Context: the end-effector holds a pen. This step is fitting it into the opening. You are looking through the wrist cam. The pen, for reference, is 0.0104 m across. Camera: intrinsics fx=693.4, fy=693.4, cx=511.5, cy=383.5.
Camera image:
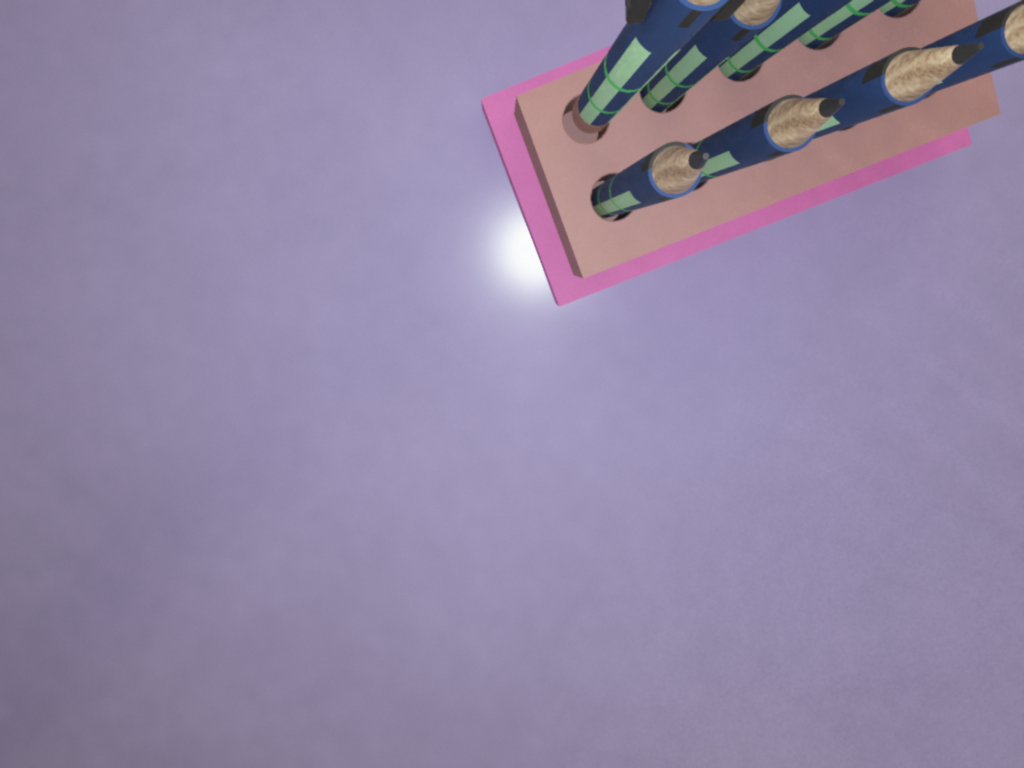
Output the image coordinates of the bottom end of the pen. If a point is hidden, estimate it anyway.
(590, 114)
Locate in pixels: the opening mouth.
(586, 118)
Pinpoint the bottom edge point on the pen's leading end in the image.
(590, 130)
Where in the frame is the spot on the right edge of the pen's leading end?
(605, 114)
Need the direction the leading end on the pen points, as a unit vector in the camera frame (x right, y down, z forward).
[-0.06, -0.17, 0.98]
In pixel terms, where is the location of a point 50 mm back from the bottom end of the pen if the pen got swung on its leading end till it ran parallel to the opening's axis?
(623, 67)
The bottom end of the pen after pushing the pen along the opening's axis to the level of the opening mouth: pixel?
(586, 120)
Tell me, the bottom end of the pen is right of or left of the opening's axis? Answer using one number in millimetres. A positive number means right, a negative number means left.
0.0
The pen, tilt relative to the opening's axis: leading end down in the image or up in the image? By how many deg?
Down, 1 degree
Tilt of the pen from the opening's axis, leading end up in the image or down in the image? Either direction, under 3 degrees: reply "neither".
neither
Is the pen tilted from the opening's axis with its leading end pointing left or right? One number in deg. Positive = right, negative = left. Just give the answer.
-2
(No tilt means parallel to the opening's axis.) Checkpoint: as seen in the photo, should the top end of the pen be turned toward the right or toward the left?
left
